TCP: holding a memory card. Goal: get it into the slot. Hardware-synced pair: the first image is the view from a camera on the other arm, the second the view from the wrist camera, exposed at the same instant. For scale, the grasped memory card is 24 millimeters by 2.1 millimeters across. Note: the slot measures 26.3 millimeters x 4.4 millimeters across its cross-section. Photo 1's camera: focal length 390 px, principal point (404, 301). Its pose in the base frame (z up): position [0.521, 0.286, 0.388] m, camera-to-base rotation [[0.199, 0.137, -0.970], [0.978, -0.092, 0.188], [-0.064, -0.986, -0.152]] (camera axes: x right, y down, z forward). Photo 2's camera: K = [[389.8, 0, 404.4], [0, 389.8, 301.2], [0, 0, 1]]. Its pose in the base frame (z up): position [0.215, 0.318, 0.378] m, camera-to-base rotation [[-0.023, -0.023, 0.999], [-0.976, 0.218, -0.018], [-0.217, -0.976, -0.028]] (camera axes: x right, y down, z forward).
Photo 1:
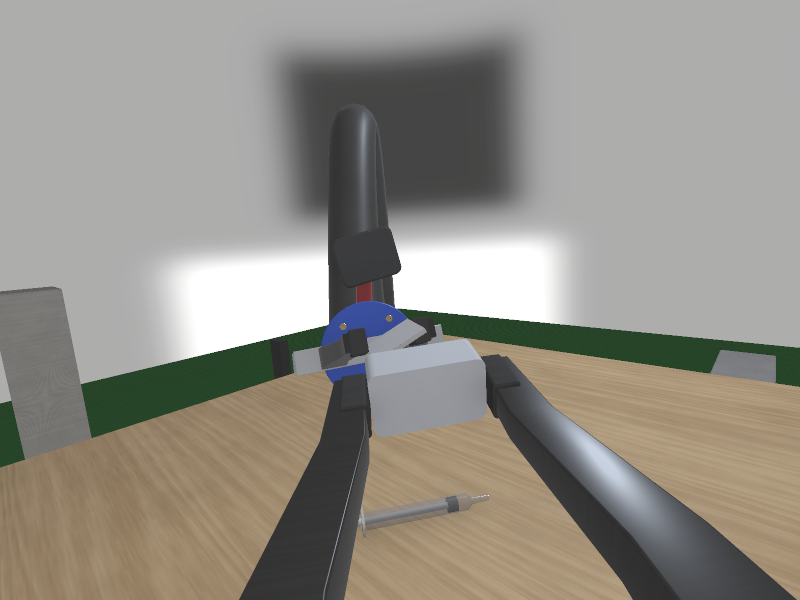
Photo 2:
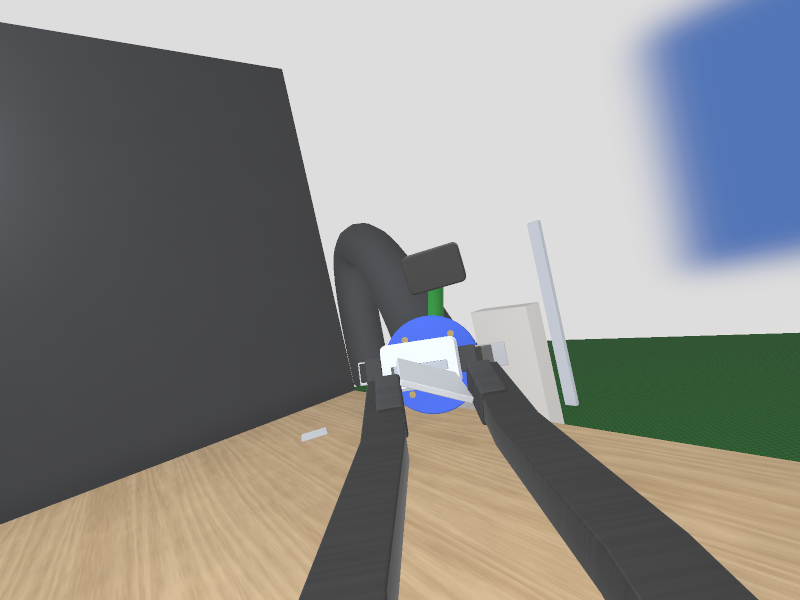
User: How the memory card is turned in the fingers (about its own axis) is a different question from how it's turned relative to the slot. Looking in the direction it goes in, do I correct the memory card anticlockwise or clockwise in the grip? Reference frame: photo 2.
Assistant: anticlockwise
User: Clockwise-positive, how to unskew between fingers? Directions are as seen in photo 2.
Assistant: -23°
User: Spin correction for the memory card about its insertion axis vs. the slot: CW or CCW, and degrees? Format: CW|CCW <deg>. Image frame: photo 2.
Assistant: CCW 23
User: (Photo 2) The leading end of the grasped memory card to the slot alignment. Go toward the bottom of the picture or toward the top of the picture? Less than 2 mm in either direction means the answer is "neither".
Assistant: neither
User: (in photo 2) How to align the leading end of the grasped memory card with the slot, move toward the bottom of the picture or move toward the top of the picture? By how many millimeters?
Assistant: 0.5 mm down
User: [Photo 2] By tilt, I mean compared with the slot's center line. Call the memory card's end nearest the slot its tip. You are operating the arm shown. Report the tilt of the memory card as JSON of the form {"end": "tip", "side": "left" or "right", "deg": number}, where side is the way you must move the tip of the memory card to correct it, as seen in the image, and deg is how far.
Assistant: {"end": "tip", "side": "right", "deg": 7}
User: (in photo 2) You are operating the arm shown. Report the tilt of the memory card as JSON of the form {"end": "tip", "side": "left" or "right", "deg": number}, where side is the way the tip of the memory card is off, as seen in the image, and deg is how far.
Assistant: {"end": "tip", "side": "left", "deg": 7}
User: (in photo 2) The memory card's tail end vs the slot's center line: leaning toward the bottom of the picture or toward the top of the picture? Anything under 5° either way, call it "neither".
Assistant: Down
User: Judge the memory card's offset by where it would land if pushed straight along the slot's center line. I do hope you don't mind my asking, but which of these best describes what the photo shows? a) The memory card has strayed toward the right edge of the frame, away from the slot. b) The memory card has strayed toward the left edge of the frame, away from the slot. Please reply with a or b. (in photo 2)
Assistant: a
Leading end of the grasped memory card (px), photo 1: (401, 346)
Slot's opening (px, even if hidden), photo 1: (422, 376)
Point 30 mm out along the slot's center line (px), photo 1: (408, 339)
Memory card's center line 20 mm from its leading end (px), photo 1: (392, 337)
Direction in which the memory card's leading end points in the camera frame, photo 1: [0.22, 0.08, -0.97]
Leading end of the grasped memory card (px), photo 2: (425, 367)
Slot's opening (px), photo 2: (419, 368)
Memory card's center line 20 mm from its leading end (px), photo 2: (432, 381)
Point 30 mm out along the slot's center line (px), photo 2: (416, 368)
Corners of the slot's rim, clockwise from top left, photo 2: (390, 367), (447, 359), (448, 368), (392, 377)
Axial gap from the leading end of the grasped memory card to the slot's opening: 25.1 mm
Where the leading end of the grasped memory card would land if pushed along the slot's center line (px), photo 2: (427, 367)
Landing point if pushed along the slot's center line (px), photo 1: (412, 378)
